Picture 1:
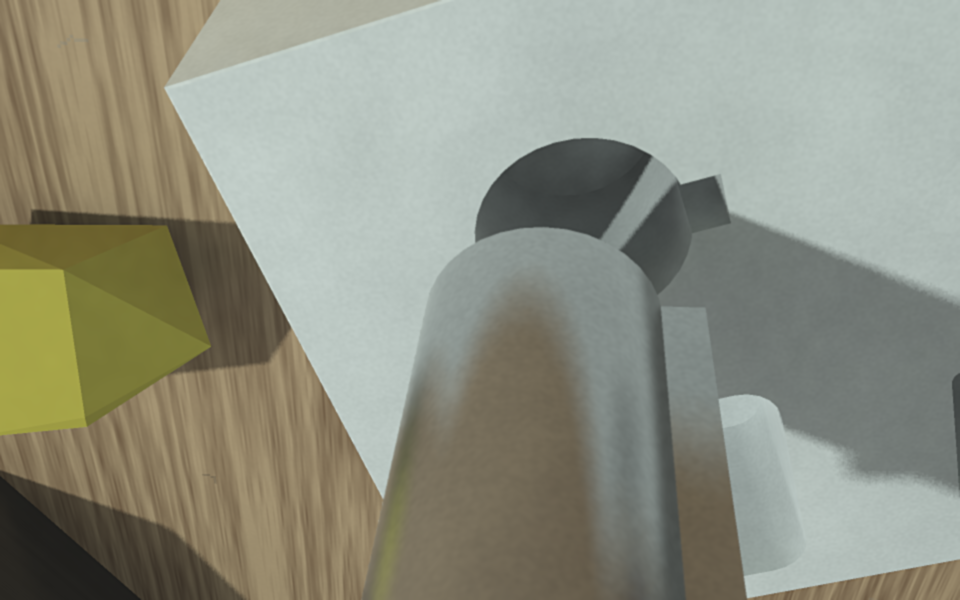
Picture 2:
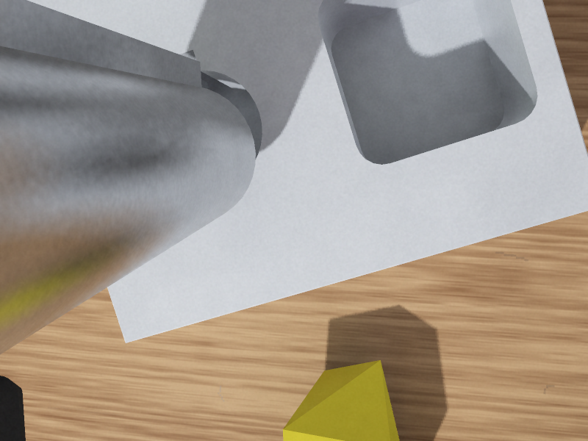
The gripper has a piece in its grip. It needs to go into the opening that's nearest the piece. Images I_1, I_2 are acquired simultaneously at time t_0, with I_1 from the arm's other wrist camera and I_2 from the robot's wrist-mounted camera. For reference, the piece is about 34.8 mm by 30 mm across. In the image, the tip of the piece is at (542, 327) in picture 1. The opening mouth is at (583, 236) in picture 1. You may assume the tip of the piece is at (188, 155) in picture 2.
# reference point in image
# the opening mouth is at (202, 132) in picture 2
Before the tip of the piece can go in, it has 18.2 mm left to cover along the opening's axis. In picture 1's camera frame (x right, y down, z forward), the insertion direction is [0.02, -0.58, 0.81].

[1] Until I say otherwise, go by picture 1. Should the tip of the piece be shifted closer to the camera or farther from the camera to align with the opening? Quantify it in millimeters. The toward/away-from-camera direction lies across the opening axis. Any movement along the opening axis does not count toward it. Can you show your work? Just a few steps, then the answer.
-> Picture 1: tip at (542, 327), opening at (583, 236)
Picture 2: tip at (188, 155), opening at (202, 132)
Let g be the gap along the axis, d the offset away from picture 1's camera, and s the offset to the right in picture 1
s ≈ -6.4 mm
In picture 1 it looks 10.8 mm out along the axis: 0.53 g + 0.84 d + 0.04 s = 10.8
In picture 2 it looks 2.1 mm out along the axis: 0.3 g - 0.9 d + 0.31 s = 2.1
Solving: g = 18.4 mm, d = 1.6 mm
Answer: Closer, 1.6 mm

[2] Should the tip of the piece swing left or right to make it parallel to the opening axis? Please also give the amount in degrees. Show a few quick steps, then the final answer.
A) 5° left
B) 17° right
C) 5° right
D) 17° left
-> Tip at (542, 327)
30 mm back along its center line: (530, 508)
If it were straight, that would be at (553, 504)
The difference has a component of 23.2 px left
At about 9.77 px/mm, that's 23.2 / 9.77 = 2.4 mm
Its rear end leans asin(2.4 / 30) = 5° that way, so its tip points right
Answer: A

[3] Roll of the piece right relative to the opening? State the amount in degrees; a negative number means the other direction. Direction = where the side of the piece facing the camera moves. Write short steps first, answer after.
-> Across its tip, its midline runs from (406, 323) to (682, 332)
Matched to the opening, that would run from (414, 352) to (680, 301)
So it's rolled about 16° right
Answer: 16

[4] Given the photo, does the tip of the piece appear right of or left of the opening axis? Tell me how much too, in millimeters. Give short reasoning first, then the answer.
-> Tip at (542, 327), opening at (583, 236)
Gap along the axis ≈ 18.2 mm
Pushed straight in, it lands at (538, 249)
Its miss has a component of 46.1 px left
Scale that way ≈ 7.17 px/mm
Offset = 46.1 / 7.17 = 6.4 mm
Answer: Left, 6.4 mm

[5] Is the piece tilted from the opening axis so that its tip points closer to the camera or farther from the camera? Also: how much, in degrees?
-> Closer, 1°
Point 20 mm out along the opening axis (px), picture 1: (594, 322)
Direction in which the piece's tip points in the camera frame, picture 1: [0.09, -0.59, 0.80]
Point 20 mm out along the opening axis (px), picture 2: (175, 126)
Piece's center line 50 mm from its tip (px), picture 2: (80, 175)
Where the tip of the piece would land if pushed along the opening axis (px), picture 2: (211, 157)
